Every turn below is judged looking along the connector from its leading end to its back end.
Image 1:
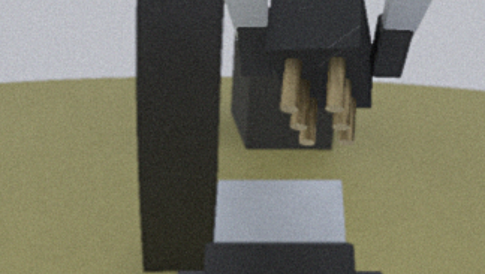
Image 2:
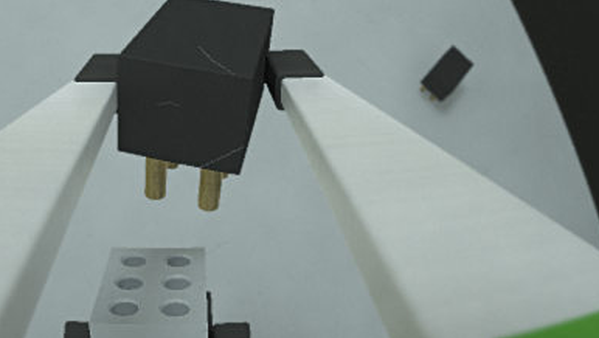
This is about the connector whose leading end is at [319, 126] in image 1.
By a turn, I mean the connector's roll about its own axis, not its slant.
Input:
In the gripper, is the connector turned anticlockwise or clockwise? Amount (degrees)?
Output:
14° anticlockwise
